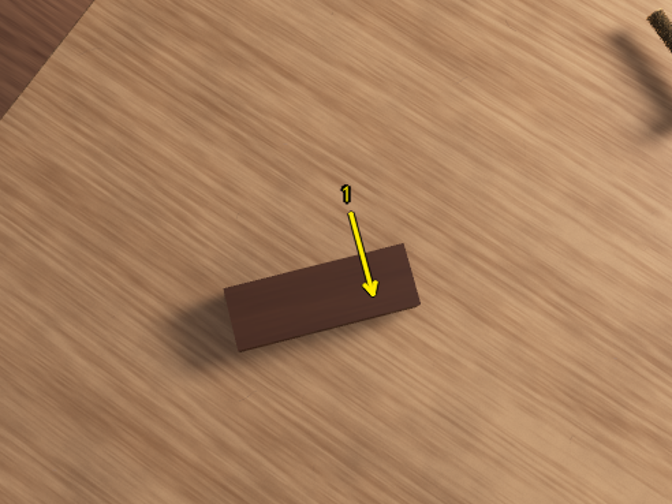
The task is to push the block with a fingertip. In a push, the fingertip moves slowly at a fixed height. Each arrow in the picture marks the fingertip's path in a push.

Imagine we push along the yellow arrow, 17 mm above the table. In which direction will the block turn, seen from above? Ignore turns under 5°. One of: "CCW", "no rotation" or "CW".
CW
